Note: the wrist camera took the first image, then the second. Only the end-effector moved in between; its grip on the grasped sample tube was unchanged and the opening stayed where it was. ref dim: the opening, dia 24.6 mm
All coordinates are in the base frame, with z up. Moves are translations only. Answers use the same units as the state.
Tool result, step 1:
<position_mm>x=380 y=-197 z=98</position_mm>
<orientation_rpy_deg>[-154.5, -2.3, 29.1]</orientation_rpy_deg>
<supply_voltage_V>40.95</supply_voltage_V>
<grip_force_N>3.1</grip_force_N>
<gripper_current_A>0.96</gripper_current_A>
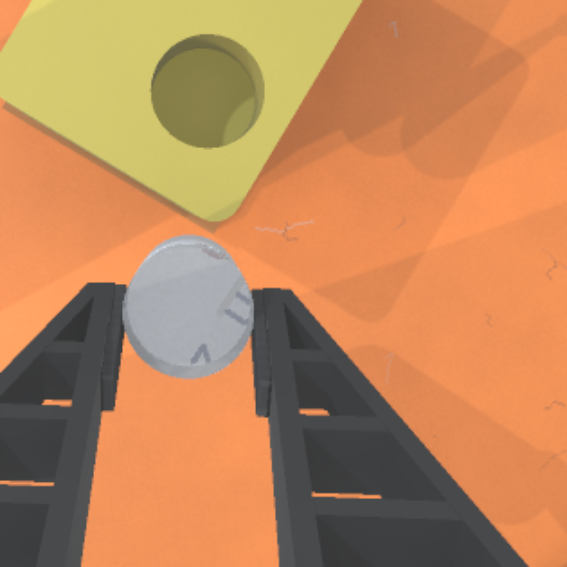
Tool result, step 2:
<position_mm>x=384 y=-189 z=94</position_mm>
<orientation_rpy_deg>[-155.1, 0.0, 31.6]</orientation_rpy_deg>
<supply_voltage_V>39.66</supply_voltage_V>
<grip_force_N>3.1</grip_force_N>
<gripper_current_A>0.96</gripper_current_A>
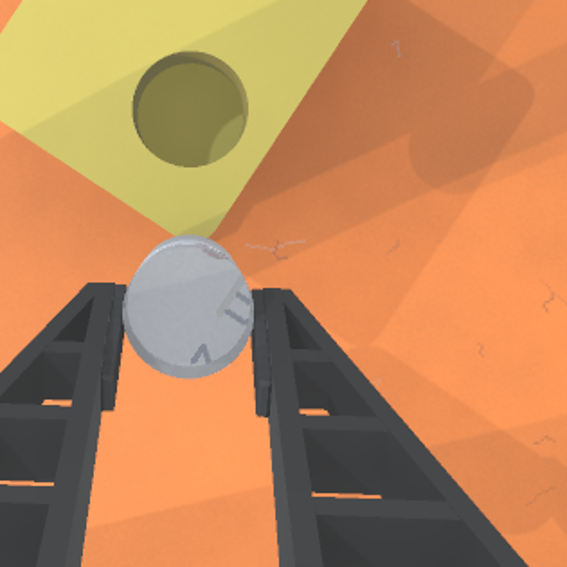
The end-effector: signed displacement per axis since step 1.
x=4 y=8 z=-4
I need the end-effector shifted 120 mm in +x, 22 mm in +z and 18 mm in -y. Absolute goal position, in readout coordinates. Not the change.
x=504 y=-207 z=116
